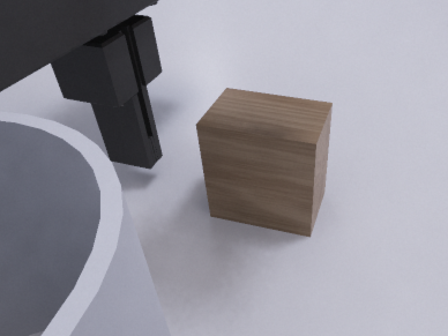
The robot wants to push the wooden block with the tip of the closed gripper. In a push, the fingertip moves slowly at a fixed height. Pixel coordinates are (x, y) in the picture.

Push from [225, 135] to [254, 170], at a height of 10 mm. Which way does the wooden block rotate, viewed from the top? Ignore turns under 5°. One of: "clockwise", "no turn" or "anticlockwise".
anticlockwise
